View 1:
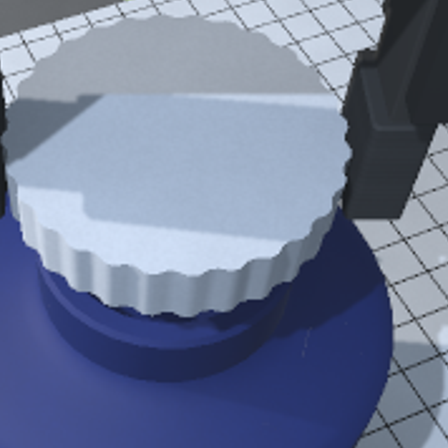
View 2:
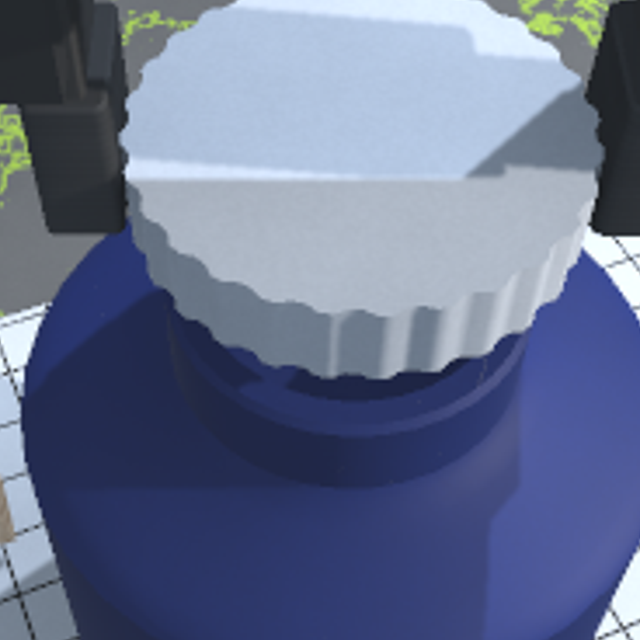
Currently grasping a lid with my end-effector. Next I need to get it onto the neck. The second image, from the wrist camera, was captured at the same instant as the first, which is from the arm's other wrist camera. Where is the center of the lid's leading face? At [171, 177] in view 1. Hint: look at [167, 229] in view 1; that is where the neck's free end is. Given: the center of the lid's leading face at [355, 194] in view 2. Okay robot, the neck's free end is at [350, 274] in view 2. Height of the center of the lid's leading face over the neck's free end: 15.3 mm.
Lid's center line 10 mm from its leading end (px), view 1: [174, 137]
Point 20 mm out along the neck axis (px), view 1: [172, 158]
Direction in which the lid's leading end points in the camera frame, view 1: [0.01, 0.54, 0.84]
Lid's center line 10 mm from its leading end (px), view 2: [359, 135]
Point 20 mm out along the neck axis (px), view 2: [357, 169]
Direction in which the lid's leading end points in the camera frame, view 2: [0.01, 0.60, 0.80]
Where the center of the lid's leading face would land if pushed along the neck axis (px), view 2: [349, 272]
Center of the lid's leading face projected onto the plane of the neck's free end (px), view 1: [167, 230]

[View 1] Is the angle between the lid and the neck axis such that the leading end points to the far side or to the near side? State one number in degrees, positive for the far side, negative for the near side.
0

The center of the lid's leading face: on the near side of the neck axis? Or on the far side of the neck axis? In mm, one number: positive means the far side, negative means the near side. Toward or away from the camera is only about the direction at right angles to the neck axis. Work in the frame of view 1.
-0.3
